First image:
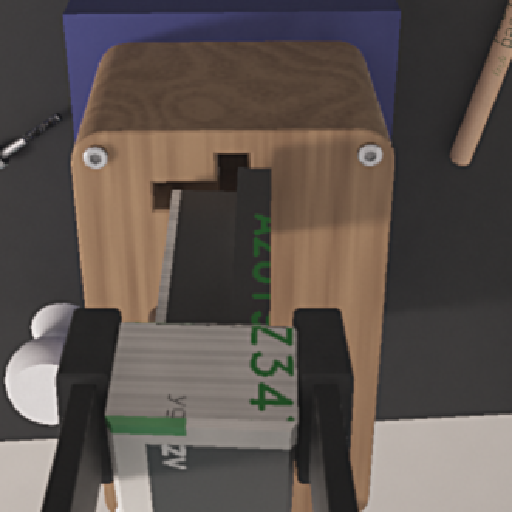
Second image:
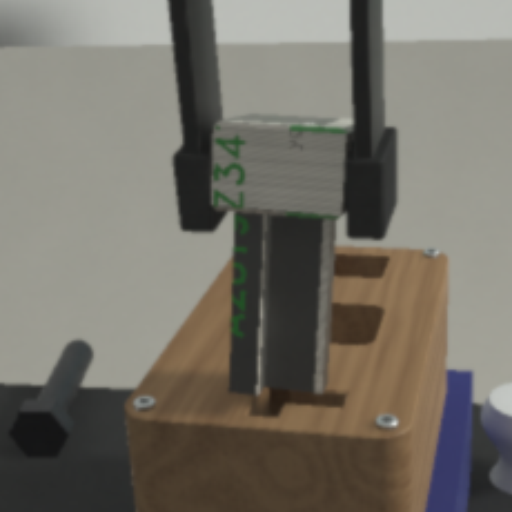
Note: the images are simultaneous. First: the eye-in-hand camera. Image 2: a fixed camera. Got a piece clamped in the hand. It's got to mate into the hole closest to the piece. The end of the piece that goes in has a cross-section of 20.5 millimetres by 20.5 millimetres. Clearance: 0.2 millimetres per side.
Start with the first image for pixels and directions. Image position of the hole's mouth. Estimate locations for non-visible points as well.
(201, 196)
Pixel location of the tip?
(221, 203)
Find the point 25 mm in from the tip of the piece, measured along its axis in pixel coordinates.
(215, 295)
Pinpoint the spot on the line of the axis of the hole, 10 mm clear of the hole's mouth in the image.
(200, 223)
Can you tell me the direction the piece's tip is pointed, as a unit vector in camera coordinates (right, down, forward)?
[0.04, -0.59, 0.81]
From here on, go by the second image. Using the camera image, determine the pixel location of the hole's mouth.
(300, 396)
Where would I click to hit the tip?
(282, 384)
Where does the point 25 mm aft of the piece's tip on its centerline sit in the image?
(286, 281)
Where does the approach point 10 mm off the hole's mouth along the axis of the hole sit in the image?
(299, 358)
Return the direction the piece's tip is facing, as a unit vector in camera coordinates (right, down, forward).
[-0.04, 0.97, 0.23]
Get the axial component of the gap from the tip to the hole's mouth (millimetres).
3.0
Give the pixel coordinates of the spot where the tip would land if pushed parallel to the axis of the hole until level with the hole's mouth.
(282, 395)
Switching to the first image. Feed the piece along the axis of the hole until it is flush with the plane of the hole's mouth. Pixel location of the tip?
(221, 195)
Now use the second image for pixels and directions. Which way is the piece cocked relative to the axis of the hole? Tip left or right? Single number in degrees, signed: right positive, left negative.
-5
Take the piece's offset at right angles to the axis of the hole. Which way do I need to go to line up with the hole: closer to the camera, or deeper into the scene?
Closer to the camera.
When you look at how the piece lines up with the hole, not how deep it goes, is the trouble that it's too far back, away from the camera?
Yes
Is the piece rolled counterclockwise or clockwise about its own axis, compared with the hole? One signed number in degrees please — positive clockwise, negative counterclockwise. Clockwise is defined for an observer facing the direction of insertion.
1
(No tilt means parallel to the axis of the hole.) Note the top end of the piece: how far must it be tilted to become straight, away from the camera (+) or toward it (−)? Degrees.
-10°
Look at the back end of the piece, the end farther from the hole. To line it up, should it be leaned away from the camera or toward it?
Toward it
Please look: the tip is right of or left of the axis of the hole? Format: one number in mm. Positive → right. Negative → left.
-4.2
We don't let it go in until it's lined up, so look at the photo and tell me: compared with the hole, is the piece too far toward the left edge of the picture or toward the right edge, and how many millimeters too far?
Toward the left edge, 4.2 mm
